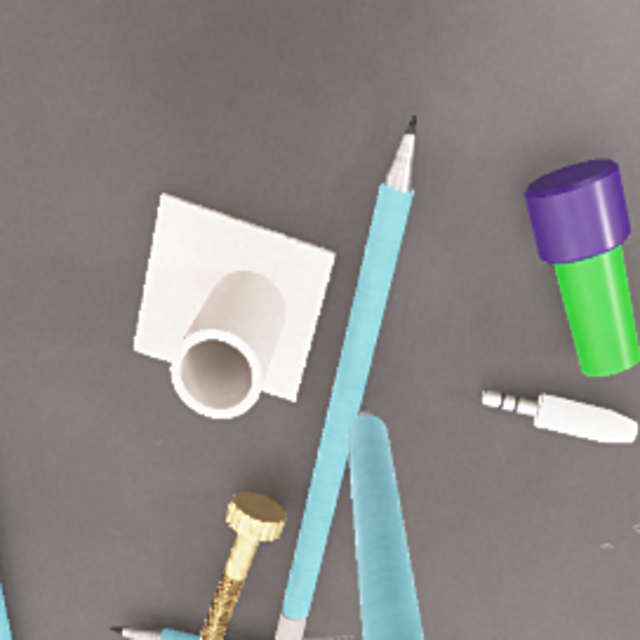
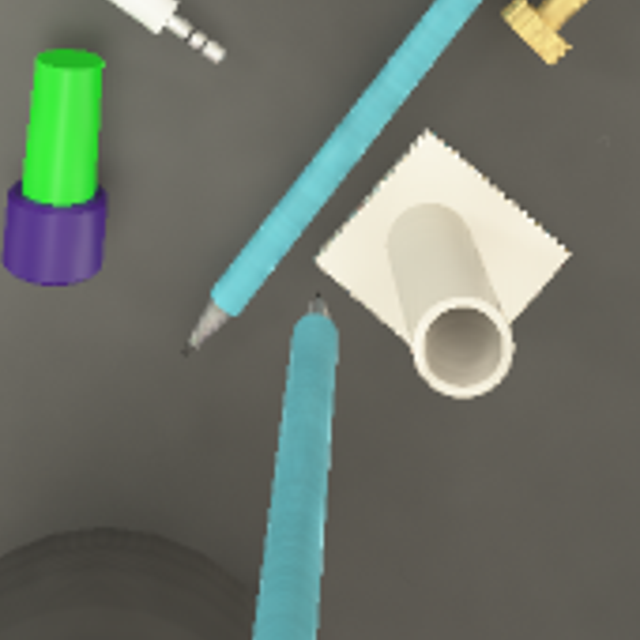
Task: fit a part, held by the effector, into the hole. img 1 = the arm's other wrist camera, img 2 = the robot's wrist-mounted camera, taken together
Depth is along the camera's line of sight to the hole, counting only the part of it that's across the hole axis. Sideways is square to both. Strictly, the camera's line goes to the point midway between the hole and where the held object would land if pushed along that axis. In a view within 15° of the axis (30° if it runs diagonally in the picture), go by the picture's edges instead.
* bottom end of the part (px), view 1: [364, 410]
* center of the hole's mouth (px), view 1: [216, 374]
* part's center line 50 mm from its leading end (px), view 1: [377, 512]
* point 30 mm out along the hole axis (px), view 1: [188, 434]
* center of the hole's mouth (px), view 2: [463, 347]
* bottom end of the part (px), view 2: [319, 294]
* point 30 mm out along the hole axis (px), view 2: [493, 439]
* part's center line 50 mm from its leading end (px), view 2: [302, 466]
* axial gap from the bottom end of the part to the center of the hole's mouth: 10.6 mm
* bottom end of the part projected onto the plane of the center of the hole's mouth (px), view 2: [315, 267]
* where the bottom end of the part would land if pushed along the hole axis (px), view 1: [367, 390]

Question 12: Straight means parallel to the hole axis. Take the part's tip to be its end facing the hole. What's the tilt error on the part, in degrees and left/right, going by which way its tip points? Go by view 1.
4° left

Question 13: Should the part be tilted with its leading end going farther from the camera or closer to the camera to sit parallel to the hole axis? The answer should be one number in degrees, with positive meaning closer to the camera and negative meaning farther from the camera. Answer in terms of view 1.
5

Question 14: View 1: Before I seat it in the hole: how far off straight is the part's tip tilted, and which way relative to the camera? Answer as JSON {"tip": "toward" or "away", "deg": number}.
{"tip": "away", "deg": 5}

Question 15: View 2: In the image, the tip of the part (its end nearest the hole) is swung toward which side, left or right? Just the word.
right

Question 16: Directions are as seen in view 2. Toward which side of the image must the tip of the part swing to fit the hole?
Left
